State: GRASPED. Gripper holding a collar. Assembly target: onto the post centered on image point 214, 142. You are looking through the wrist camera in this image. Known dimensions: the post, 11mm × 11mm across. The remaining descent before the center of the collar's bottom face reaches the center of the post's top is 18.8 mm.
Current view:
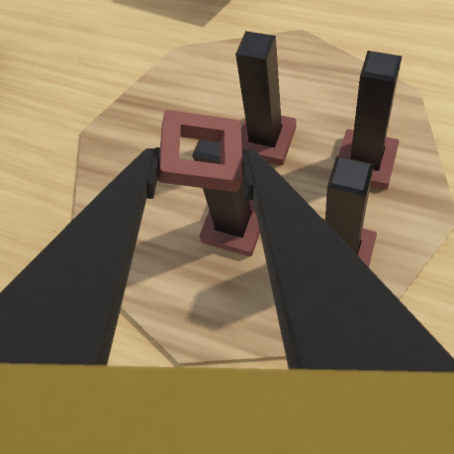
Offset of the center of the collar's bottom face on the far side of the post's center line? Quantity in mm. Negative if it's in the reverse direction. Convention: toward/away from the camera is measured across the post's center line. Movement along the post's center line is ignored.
-15.8
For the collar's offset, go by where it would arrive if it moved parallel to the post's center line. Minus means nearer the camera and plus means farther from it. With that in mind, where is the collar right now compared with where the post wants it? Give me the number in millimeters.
-15.8 mm
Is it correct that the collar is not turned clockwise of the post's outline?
Yes
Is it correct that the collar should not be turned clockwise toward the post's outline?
No
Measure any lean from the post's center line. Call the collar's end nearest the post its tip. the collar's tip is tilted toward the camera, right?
yes
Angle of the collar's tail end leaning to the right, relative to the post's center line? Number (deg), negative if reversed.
21
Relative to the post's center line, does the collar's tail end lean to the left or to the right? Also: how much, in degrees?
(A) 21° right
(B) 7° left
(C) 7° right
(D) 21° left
A
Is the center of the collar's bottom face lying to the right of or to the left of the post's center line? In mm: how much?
5.3 mm left
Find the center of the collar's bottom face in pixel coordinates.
(198, 156)
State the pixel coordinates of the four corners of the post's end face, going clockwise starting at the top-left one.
(205, 128), (232, 133), (222, 157), (196, 150)
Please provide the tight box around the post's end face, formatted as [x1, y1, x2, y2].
[196, 128, 232, 157]
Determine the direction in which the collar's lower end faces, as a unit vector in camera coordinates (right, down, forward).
[-0.18, 0.62, 0.76]
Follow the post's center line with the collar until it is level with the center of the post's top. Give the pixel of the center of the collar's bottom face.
(208, 189)
